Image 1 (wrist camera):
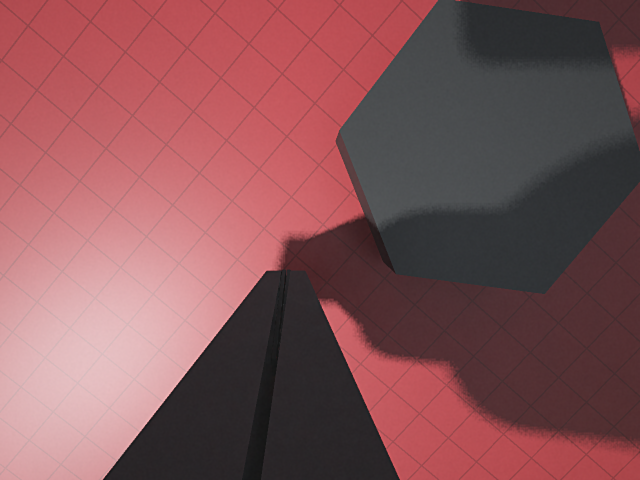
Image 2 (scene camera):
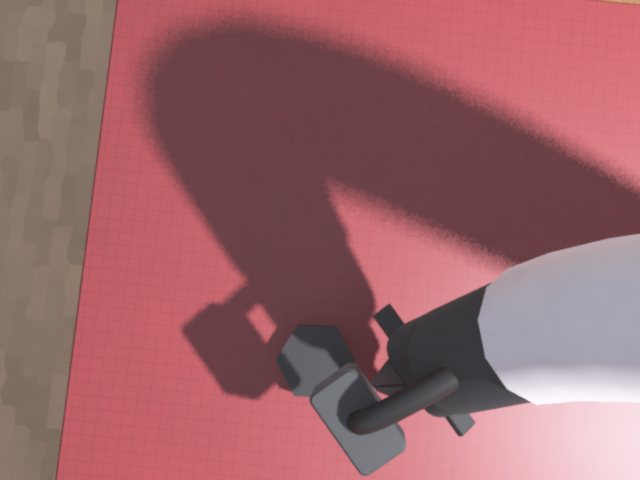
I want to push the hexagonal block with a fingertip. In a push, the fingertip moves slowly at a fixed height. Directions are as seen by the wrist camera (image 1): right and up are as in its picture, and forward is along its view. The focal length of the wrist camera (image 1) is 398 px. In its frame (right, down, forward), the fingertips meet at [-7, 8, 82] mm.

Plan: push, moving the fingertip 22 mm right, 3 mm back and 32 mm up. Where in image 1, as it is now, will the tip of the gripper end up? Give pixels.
[396, 118]

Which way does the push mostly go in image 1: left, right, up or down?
up

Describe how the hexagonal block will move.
It slides, and turns clockwise by about 25° (seen from above).

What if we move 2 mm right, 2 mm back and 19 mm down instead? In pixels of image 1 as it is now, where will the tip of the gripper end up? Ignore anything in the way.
[295, 372]
